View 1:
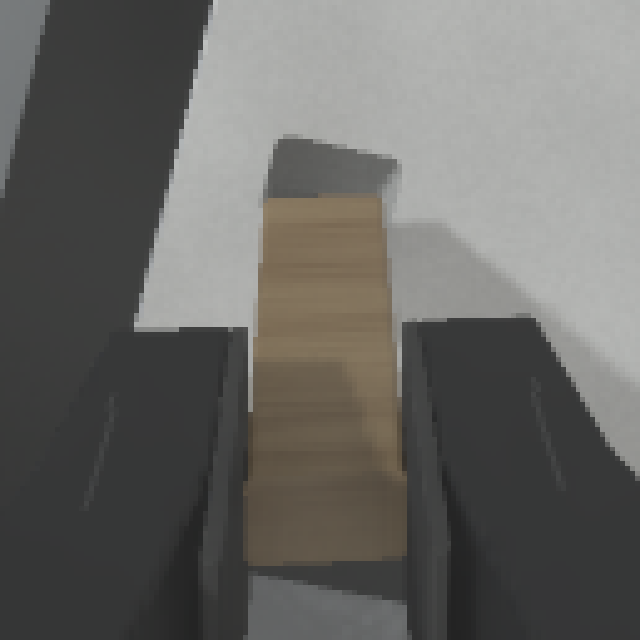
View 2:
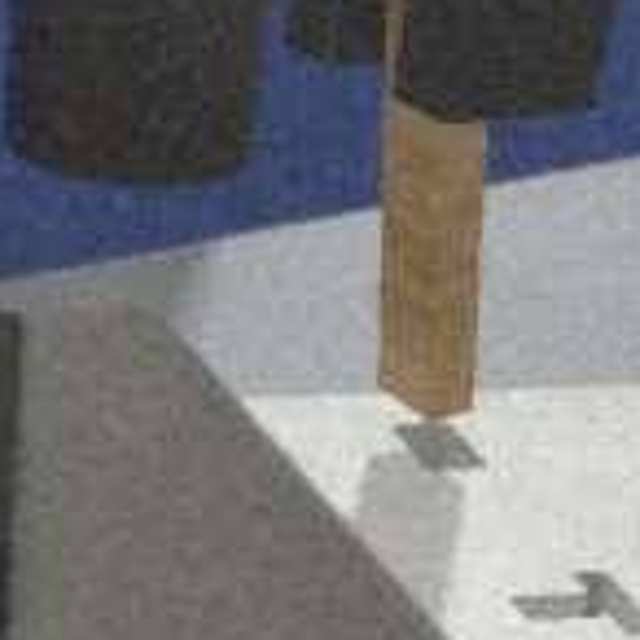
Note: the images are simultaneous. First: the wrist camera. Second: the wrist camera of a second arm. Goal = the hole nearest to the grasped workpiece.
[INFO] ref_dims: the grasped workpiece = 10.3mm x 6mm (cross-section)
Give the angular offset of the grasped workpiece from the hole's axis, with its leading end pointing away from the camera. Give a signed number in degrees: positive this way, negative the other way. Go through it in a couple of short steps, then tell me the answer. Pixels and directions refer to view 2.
Leading end at (425, 397)
30 mm back along its center line: (434, 134)
If it were straight, that would be at (462, 129)
The difference has a component of 6.4 px closer to the camera
At about 2.79 px/mm, that's 6.4 / 2.79 = 2.3 mm
Its rear end leans asin(2.3 / 30) = 4° that way, so its leading end points farther from the camera
Answer: 4
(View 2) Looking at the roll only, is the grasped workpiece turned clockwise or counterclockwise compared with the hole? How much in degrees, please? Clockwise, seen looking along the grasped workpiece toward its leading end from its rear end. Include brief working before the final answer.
Across its leading end, its midline runs from (402, 403) to (447, 390)
Matched to the hole, that would run from (398, 400) to (451, 393)
So it's rolled about 14° counterclockwise
Answer: 14° counterclockwise
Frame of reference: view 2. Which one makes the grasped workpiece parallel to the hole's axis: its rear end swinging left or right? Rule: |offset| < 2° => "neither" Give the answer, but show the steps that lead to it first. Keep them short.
Leading end at (425, 397)
30 mm back along its center line: (434, 134)
If it were straight, that would be at (462, 129)
The difference has a component of 26.9 px left
At about 9.87 px/mm, that's 26.9 / 9.87 = 2.7 mm
Its rear end leans asin(2.7 / 30) = 5° that way, so its leading end points right
Answer: right
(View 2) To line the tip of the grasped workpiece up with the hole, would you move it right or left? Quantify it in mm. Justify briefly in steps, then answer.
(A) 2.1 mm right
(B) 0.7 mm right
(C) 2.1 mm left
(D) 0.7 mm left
Leading end at (425, 397), hole at (438, 445)
Gap along the axis ≈ 5.7 mm
Pushed straight in, it lands at (418, 445)
Its miss has a component of 19.8 px left
Scale that way ≈ 9.33 px/mm
Offset = 19.8 / 9.33 = 2.1 mm
Answer: A
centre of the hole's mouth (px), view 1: (331, 187)
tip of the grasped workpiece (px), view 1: (323, 230)
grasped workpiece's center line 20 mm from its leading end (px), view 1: (324, 338)
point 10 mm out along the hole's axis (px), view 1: (332, 219)
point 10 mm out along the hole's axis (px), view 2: (450, 360)
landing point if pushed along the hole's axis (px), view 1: (323, 211)
